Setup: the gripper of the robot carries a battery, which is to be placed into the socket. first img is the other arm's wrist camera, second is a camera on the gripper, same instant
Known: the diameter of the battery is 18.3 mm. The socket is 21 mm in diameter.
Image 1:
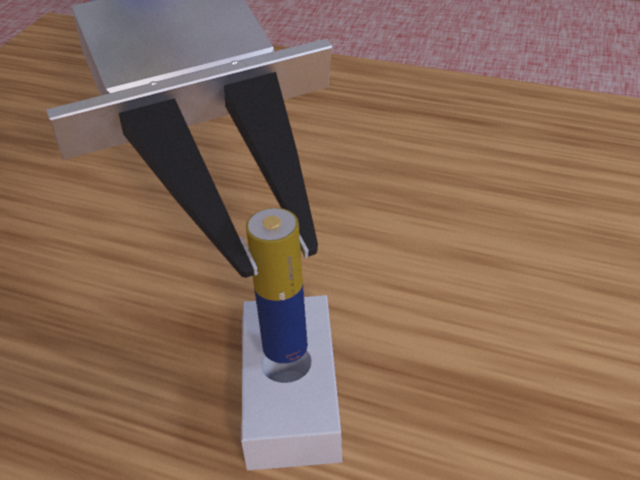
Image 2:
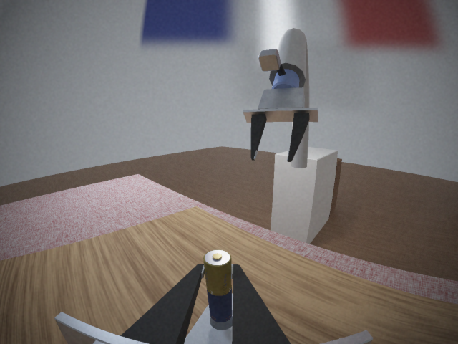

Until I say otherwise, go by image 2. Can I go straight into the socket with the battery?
Yes. It's lined up and straight, so guide it straight in.
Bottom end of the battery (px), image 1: (285, 346)
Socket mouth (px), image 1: (286, 362)
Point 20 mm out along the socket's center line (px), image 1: (282, 329)
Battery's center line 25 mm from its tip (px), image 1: (280, 303)
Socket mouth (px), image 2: (221, 320)
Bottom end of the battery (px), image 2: (221, 314)
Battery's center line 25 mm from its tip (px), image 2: (219, 296)
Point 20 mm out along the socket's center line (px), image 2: (220, 308)
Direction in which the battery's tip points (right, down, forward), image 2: [0.00, 0.98, 0.22]
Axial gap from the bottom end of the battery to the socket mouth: 10.2 mm
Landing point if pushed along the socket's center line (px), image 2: (221, 320)
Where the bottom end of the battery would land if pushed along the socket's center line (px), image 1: (286, 362)

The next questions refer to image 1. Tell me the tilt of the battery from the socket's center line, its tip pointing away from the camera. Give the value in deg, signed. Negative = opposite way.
0
